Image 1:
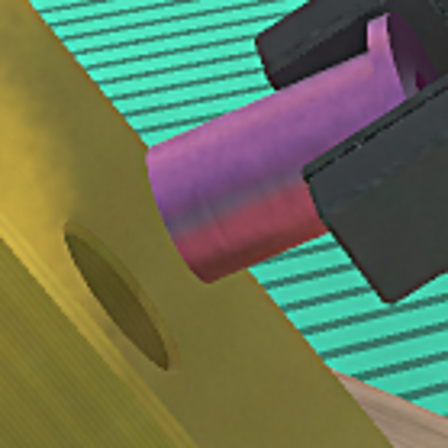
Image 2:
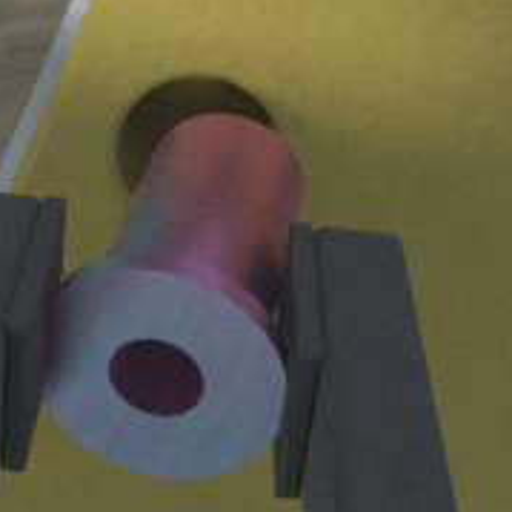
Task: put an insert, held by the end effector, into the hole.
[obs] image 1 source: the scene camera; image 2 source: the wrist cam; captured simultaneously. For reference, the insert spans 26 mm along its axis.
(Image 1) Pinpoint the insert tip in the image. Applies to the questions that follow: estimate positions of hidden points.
(181, 214)

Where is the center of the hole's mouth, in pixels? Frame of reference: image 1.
(123, 297)

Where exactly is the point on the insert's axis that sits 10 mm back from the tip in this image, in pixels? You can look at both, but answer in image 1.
(277, 173)

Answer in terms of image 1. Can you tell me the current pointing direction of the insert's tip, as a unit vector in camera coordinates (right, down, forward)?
[-0.88, 0.36, 0.32]

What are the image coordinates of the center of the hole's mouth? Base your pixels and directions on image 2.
(198, 158)

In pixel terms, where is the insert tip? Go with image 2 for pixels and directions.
(227, 182)

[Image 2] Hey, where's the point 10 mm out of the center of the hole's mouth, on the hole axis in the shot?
(193, 201)

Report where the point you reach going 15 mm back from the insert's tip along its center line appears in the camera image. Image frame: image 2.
(189, 285)

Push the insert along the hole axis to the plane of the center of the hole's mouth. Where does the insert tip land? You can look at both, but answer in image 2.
(229, 144)

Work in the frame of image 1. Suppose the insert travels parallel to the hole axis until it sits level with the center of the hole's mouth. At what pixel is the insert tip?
(107, 270)

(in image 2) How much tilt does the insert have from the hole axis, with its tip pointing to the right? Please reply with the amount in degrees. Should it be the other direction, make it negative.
9

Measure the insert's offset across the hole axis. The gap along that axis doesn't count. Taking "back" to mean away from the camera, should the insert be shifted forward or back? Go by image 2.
back

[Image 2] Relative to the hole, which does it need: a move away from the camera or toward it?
away

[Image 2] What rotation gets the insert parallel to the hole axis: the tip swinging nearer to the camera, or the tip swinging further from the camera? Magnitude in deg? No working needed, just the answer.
10° further

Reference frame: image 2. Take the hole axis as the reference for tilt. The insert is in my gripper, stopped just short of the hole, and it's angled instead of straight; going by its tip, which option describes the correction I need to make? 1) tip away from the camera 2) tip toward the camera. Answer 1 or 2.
1

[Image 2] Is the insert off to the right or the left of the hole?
It's off to the right.

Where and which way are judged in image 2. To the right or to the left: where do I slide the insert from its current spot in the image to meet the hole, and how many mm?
To the left, 2.9 mm
